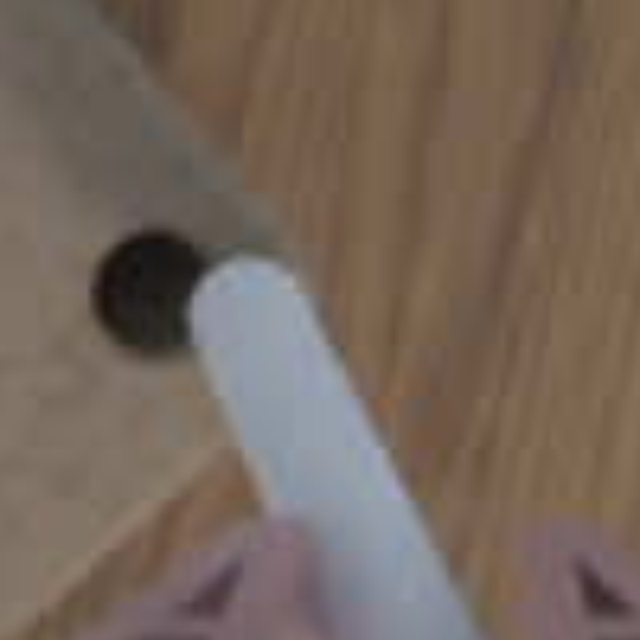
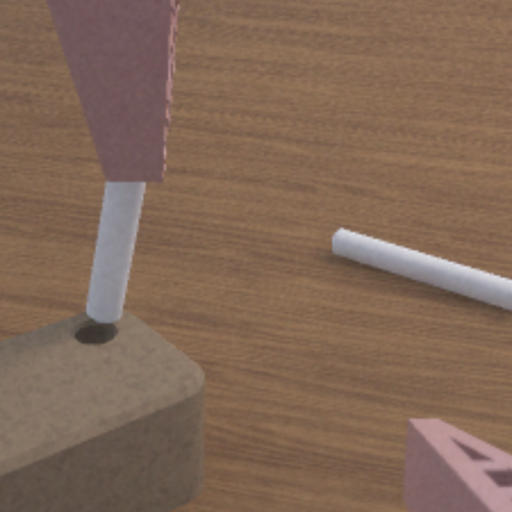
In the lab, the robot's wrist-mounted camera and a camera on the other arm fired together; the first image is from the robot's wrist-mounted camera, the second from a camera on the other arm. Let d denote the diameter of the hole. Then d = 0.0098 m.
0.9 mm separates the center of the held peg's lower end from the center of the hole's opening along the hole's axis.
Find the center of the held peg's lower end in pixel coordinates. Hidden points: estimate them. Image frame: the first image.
(243, 307)
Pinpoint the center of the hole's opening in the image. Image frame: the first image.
(154, 294)
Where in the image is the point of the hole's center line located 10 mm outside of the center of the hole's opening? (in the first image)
(180, 322)
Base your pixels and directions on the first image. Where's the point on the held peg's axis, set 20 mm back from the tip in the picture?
(295, 418)
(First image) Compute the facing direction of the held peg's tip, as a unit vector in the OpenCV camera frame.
[-0.26, -0.43, 0.87]
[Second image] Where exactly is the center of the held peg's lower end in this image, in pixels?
(103, 314)
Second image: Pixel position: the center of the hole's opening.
(94, 332)
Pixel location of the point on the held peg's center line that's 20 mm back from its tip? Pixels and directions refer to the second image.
(114, 247)
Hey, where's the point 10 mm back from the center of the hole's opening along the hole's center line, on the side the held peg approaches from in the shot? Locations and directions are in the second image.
(92, 297)
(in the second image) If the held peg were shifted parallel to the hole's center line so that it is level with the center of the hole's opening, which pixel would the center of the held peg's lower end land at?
(103, 317)
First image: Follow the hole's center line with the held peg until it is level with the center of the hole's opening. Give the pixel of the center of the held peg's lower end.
(241, 304)
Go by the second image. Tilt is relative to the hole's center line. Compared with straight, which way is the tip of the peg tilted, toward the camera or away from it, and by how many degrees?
Away from the camera, 4°
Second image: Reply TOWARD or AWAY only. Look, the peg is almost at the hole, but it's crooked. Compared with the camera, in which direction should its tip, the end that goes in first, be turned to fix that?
TOWARD
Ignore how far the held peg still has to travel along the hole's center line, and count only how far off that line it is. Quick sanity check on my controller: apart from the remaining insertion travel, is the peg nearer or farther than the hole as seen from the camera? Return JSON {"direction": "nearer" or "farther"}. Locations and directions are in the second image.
{"direction": "farther"}
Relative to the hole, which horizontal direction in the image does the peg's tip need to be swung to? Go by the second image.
Right
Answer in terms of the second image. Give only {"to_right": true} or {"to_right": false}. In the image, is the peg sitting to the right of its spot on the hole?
{"to_right": true}
